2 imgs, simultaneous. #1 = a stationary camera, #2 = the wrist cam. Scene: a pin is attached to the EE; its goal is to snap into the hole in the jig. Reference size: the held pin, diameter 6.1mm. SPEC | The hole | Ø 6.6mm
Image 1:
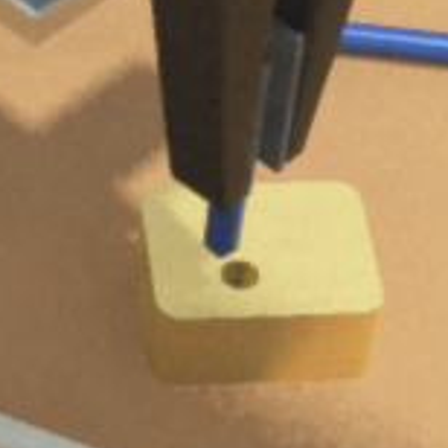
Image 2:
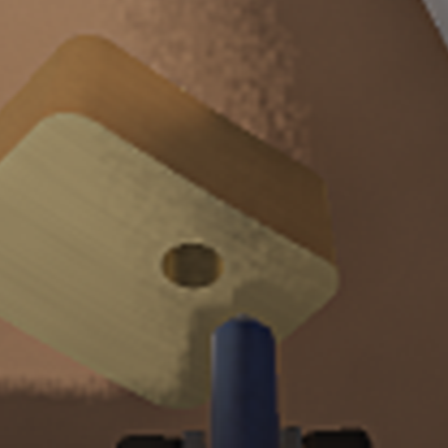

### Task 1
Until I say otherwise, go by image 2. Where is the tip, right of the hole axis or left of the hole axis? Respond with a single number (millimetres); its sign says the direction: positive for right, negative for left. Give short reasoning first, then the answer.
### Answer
Tip at [242, 317], hole at [192, 266]
Gap along the axis ≈ 7.8 mm
Pushed straight in, it lands at [242, 271]
Its miss has a component of 49.6 px right
Scale that way ≈ 9.57 px/mm
Offset = 49.6 / 9.57 = 5.2 mm
So: 5.2

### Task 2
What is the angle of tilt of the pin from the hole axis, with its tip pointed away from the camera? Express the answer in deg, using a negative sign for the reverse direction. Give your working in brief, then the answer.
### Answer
Tip at [242, 317]
10 mm back along its center line: [243, 382]
If it were straight, that would be at [243, 382]
The difference has a component of 0.1 px closer to the camera
At about 6.89 px/mm, that's 0.1 / 6.89 = 0.0 mm
Its tail end leans asin(0.0 / 10) = 0° that way
So: 0

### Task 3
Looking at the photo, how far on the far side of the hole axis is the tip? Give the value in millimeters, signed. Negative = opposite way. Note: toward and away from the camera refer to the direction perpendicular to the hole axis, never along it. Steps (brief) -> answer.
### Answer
Image 2: tip at [242, 317], hole at [192, 266]
Image 1: tip at [219, 256], hole at [239, 274]
Let g be the gap along the axis, d the offset away from image 2's camera, and s the offset to the right in image 2
s ≈ 5.2 mm
In image 2 it looks 5.3 mm out along the axis: 0.64 g + 0.77 d - 0.02 s = 5.3
In image 1 it looks -3.7 mm across the axis (right is positive): -0.78 d - 0.62 s = -3.7
Solving: g = 7.7 mm, d = 0.6 mm
So: 0.6
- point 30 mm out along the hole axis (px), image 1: [258, 150]
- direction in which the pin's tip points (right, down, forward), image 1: [-0.02, 0.70, 0.72]
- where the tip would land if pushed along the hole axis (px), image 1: [215, 287]

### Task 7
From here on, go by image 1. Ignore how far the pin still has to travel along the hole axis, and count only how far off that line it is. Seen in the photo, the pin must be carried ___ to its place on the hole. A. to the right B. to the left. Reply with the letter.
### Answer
A

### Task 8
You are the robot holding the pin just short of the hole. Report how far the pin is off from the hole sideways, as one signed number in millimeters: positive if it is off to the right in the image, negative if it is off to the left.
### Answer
-3.7 mm
